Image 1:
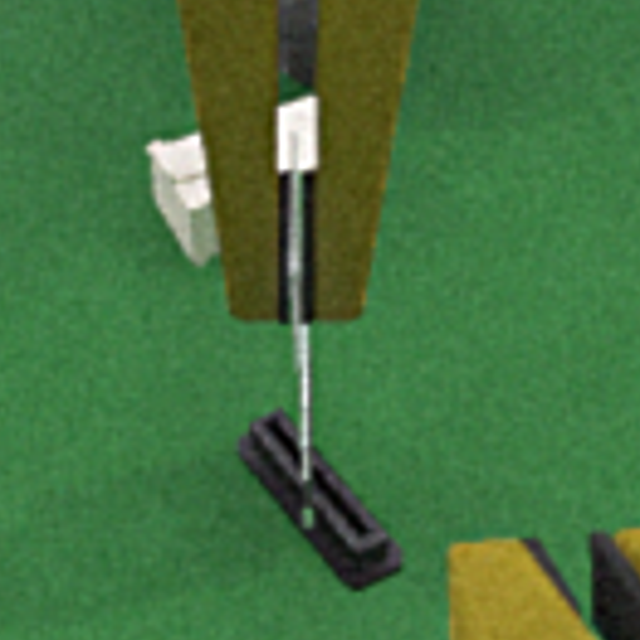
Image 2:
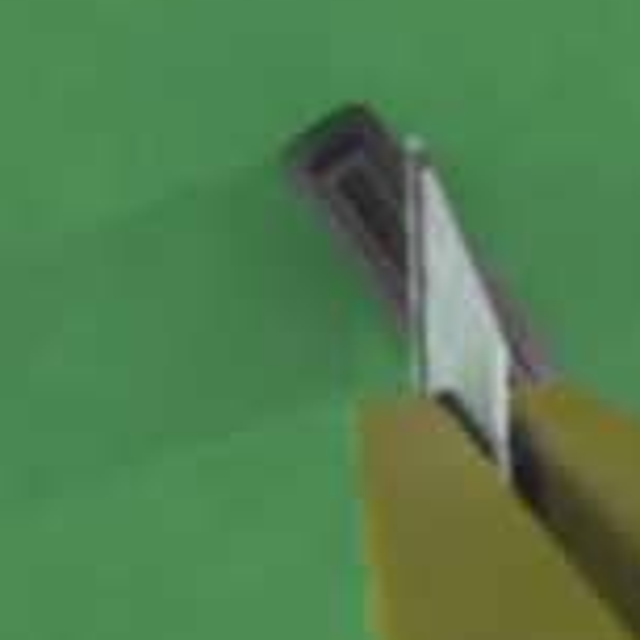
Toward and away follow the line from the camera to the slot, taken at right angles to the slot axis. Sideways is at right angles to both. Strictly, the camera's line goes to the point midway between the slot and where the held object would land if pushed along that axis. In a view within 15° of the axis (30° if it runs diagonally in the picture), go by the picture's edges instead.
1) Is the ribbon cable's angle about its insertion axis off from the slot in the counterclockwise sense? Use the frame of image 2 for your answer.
No.

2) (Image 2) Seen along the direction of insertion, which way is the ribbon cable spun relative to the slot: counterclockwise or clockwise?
It's spun clockwise.

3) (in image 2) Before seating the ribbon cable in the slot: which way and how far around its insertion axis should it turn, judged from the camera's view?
counterclockwise 33°

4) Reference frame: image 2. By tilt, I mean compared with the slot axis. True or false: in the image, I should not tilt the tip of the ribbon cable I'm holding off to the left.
False

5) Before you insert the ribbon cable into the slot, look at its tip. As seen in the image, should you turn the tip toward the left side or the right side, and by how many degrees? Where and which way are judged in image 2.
The left side, 2 degrees

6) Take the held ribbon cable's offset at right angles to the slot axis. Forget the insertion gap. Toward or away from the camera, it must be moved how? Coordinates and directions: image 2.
Away from the camera

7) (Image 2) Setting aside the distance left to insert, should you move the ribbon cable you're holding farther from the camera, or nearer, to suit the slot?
Farther
